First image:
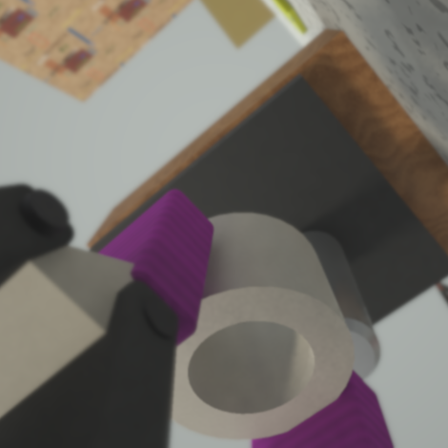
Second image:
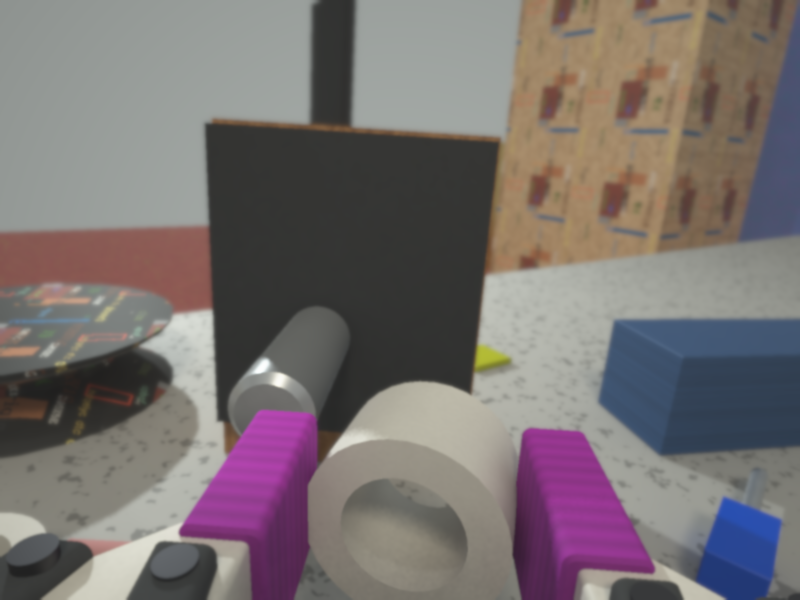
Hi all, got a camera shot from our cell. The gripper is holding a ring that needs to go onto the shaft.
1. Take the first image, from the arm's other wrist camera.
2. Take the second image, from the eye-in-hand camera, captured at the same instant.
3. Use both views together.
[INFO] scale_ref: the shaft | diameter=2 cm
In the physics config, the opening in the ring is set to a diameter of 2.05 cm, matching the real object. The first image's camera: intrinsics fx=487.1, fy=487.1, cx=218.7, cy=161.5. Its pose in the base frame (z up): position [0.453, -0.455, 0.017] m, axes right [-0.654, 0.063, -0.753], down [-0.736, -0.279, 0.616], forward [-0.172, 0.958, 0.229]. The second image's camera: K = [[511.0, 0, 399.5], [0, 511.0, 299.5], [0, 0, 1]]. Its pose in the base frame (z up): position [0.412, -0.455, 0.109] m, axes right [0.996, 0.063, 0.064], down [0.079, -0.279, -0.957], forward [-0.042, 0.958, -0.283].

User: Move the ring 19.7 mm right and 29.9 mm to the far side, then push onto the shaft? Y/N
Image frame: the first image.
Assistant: No. Swing the ring's tail end 6.3° left and 10.0° to the near side, pivoting on its leading end. Then make that move, and guide it straight on.
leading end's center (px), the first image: (237, 284)
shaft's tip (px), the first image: (340, 359)
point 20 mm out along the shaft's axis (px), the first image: (357, 426)
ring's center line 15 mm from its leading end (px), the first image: (246, 341)
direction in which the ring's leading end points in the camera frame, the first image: [-0.07, -0.42, 0.90]
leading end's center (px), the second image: (430, 461)
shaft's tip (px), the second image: (268, 417)
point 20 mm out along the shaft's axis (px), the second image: (235, 471)
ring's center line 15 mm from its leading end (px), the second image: (411, 511)
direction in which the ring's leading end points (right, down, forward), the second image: [0.27, -0.26, 0.93]
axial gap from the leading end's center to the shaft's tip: 12.6 mm
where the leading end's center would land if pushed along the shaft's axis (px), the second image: (431, 427)
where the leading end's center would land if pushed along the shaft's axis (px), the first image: (238, 255)
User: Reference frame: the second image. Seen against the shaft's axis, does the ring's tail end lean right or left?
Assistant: left
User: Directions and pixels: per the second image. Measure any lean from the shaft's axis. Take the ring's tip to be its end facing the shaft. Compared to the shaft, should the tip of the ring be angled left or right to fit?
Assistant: Left.
